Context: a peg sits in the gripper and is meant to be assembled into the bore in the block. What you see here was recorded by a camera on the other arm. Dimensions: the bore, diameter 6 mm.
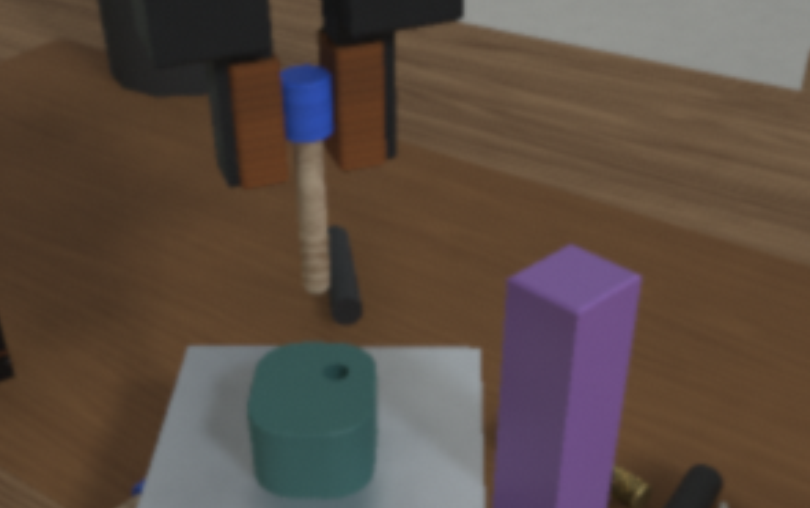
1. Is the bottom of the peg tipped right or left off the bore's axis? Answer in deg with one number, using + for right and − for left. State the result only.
0.1
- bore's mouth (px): (335, 372)
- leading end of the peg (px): (317, 292)
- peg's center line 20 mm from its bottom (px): (311, 205)
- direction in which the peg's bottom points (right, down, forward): [0.06, 0.76, 0.64]
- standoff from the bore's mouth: 20.4 mm
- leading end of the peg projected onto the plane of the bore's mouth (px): (322, 370)
